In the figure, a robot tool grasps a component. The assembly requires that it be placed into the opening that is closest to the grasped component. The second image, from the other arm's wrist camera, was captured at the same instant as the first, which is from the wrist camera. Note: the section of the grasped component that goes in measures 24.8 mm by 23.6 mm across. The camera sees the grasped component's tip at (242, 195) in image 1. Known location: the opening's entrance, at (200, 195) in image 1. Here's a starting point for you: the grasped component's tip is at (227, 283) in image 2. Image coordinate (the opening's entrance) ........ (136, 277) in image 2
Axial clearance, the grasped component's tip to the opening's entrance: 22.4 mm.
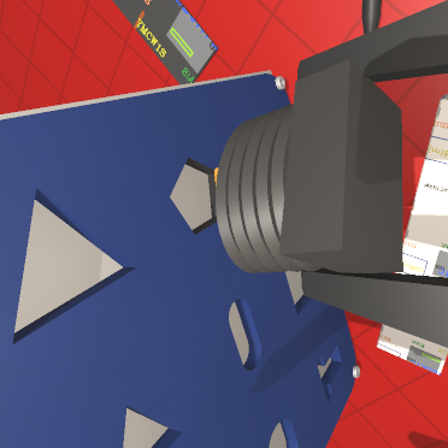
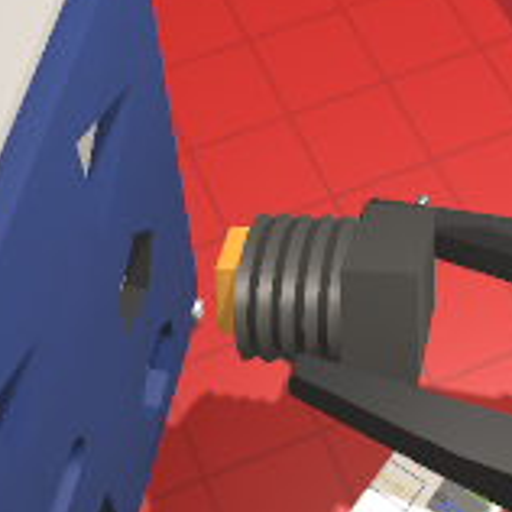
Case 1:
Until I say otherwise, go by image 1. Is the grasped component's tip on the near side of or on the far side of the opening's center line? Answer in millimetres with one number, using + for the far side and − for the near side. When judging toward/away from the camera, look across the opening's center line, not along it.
-5.8

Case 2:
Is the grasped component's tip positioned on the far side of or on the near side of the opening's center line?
near side

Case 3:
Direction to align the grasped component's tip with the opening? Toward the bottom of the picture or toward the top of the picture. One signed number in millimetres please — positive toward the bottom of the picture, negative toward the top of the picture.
-1.8

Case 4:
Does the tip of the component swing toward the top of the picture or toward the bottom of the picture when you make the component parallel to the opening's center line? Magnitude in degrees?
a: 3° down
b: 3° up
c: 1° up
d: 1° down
b

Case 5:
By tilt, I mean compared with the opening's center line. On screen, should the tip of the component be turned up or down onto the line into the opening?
up

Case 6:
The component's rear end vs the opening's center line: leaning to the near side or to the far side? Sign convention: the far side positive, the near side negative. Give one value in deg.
-8

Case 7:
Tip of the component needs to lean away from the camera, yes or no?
No
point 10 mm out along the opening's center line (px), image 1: (223, 192)
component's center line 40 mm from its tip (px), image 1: (357, 171)
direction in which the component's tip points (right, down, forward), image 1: [-0.75, 0.16, 0.64]
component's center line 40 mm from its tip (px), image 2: (403, 291)
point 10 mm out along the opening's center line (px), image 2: (177, 285)
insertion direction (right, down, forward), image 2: [-0.97, -0.18, 0.14]
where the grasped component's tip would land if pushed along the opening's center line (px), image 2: (132, 265)
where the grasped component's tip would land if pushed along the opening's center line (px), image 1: (189, 202)
